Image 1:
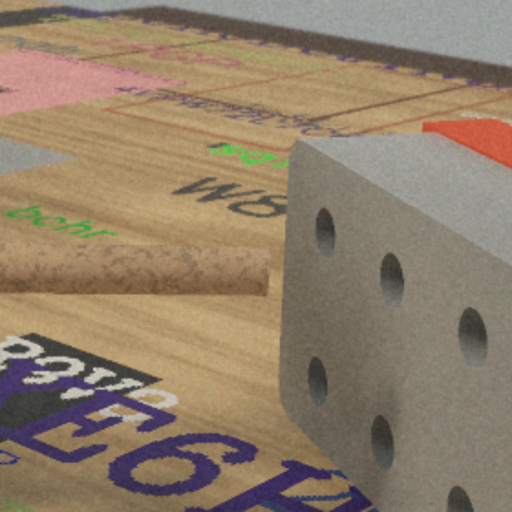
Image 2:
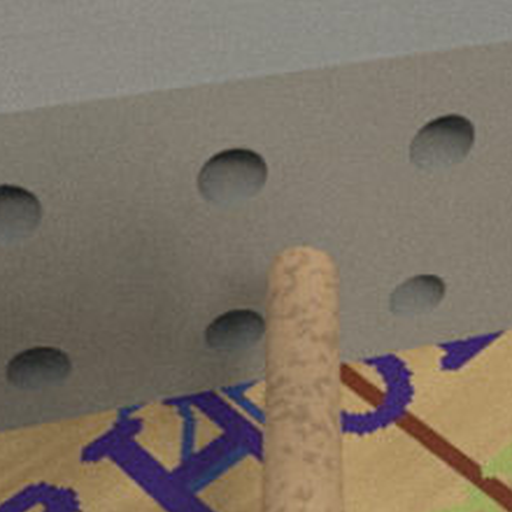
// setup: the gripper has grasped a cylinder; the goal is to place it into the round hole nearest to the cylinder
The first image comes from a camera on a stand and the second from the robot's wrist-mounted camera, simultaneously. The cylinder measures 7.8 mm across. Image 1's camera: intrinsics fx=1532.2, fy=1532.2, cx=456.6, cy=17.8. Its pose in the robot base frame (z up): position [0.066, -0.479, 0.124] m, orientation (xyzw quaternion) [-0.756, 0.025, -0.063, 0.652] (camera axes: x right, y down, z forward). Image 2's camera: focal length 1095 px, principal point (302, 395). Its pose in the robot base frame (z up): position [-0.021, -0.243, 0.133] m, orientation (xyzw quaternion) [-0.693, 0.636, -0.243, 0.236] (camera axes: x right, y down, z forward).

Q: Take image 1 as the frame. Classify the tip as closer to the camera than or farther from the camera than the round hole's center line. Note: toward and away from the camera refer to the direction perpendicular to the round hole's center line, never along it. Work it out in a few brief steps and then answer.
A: Image 1: tip at (267, 271), round hole at (391, 280)
Image 2: tip at (302, 272), round hole at (232, 177)
Let g be the gap along the axis, d the offset away from image 1's camera, and s the offset downward in image 1
s ≈ -3.5 mm
In image 1 it looks 19.7 mm out along the axis: 0.91 g + 0.42 d = 19.7
In image 2 it looks 3.4 mm across the axis (right is positive): -1.0 d + 0.06 s = 3.4
Solving: g = 23.3 mm, d = -3.6 mm
=> closer
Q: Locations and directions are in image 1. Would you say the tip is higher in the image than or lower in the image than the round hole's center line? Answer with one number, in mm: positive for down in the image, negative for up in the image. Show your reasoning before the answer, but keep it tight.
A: Tip at (267, 271), round hole at (391, 280)
Gap along the axis ≈ 23.4 mm
Pushed straight in, it lands at (398, 258)
Its miss has a component of 21.1 px up in the image
Scale that way ≈ 6.0 px/mm
Offset = 21.1 / 6.0 = 3.5 mm
=> -3.5
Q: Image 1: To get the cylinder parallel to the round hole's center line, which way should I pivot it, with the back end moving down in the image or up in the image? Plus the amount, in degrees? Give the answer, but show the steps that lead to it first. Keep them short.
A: Tip at (267, 271)
30 mm back along its center line: (75, 269)
If it were straight, that would be at (81, 289)
The difference has a component of 21.3 px up in the image
At about 6.55 px/mm, that's 21.3 / 6.55 = 3.3 mm
Its back end leans asin(3.3 / 30) = 6° that way, so its tip points down in the image
=> down, 6 deg
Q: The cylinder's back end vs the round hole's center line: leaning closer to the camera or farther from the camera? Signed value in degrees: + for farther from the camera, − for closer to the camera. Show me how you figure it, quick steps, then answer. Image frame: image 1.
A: If it were straight, the cylinder would be seen about 70° from end-on
It's seen about 85° from end-on
Its back end leans 85 - 70 = 15° farther from the camera, so its tip points closer to the camera
=> 15
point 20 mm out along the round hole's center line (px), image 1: (281, 292)
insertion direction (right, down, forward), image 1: [0.88, -0.01, 0.47]
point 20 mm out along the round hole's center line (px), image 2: (274, 284)
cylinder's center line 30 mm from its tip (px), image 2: (302, 489)
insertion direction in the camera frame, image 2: [-0.29, -0.74, 0.60]
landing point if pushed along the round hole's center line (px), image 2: (249, 146)
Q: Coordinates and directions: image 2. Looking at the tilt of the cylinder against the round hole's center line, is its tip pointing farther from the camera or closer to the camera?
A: farther
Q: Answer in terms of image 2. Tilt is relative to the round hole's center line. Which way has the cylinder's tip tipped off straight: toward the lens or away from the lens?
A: Away from the lens, by 6°.
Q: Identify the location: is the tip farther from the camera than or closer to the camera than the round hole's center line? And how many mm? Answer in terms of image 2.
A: closer, 3.7 mm
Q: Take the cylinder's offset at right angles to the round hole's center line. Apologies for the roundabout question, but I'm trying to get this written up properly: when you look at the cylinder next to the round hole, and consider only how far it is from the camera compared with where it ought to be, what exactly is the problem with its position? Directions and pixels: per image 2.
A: It's too close to the camera
